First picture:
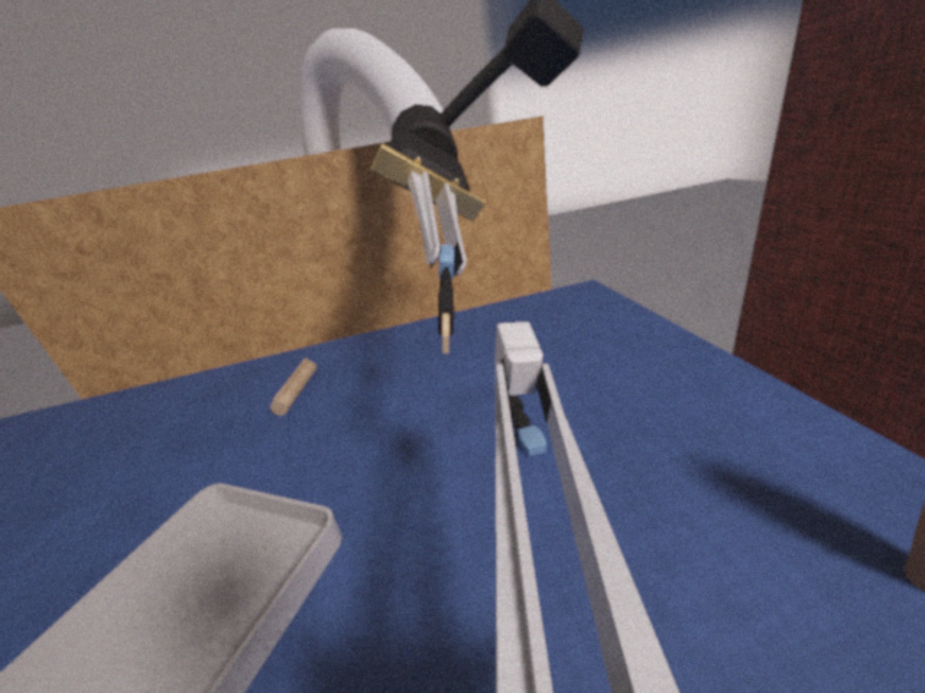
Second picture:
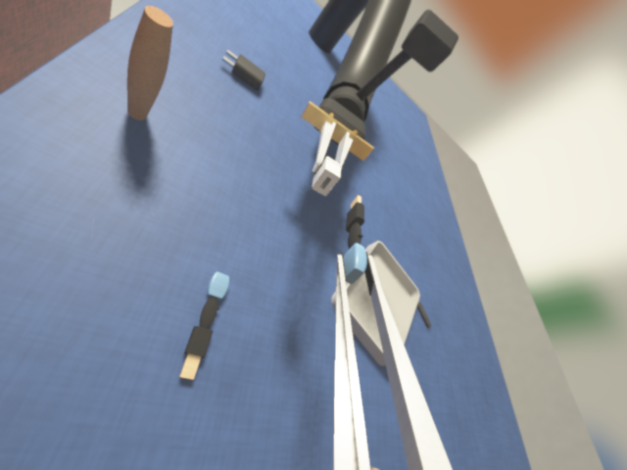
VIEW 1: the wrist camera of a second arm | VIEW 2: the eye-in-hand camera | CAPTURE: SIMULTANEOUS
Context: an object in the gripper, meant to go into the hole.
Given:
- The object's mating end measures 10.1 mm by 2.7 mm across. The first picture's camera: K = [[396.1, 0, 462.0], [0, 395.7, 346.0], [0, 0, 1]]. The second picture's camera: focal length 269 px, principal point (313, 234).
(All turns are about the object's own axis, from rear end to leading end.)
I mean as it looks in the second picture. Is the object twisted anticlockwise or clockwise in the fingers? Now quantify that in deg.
clockwise, 28.8°

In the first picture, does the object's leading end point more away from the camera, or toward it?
toward

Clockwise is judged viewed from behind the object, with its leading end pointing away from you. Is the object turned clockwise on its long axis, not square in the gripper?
yes

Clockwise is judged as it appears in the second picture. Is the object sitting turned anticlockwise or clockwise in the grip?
clockwise
